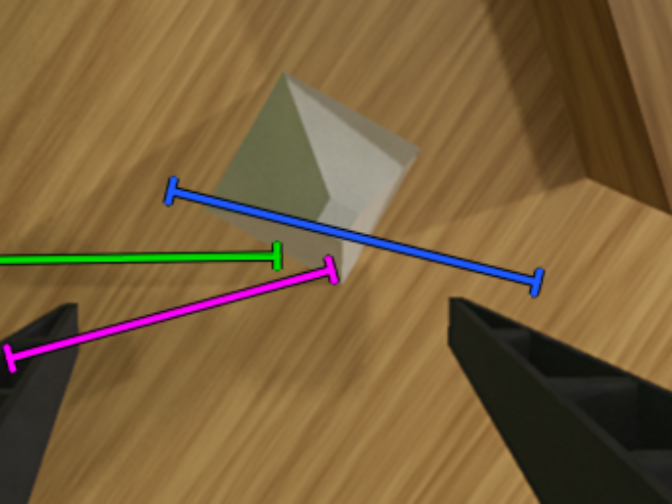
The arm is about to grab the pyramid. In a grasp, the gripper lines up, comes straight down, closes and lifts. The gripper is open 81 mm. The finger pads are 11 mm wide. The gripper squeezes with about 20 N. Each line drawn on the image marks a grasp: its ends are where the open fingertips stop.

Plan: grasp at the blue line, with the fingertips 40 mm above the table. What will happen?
The fingers miss it, and close on air.
